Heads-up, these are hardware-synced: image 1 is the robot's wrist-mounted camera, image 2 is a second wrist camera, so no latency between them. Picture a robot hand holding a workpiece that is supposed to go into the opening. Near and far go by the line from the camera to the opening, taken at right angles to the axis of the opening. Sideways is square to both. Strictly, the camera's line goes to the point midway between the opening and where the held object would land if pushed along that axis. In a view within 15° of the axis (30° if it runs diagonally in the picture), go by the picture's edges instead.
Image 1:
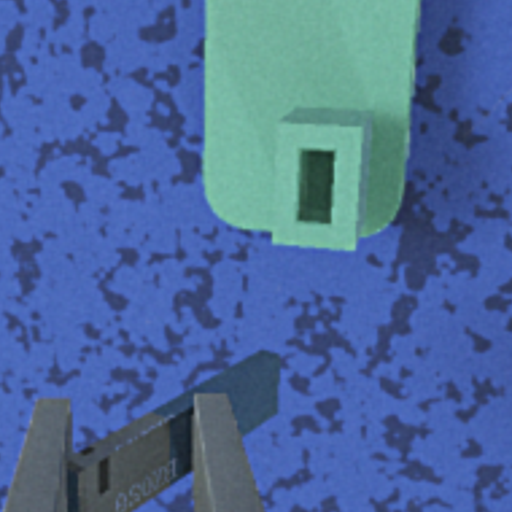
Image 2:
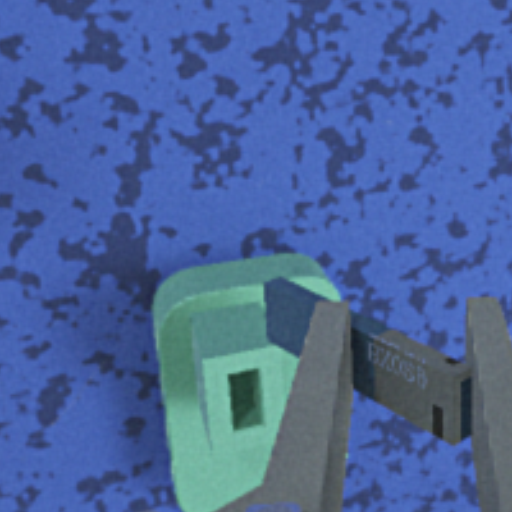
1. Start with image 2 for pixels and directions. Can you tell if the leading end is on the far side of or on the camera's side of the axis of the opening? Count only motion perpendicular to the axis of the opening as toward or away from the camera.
camera's side
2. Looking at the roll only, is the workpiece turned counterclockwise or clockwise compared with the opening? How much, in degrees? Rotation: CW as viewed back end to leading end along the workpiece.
0°
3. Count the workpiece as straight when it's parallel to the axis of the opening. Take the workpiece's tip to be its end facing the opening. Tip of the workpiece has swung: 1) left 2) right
1
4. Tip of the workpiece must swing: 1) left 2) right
2
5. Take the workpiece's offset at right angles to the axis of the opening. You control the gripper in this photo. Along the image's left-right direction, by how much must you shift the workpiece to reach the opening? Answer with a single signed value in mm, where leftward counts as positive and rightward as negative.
+13.8 mm
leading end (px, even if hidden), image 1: (272, 379)
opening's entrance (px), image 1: (315, 187)
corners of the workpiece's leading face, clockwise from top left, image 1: (267, 352), (279, 355), (277, 406), (266, 402)
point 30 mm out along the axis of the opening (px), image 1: (294, 219)
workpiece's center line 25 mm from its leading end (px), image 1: (202, 423)
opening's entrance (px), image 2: (246, 401)
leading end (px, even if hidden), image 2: (271, 307)
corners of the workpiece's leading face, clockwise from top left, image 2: (264, 284), (275, 280), (279, 329), (268, 334)
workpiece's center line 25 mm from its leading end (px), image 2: (342, 344)
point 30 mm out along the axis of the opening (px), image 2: (269, 467)
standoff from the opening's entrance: 25.1 mm
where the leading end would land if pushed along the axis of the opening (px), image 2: (251, 266)
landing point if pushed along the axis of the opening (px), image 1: (292, 337)
